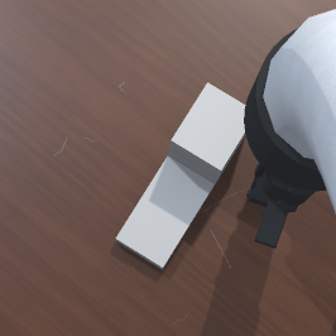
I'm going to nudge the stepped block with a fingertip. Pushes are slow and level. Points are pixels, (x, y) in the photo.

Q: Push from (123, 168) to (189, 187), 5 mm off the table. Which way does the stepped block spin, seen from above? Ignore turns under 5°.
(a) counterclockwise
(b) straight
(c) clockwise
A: a
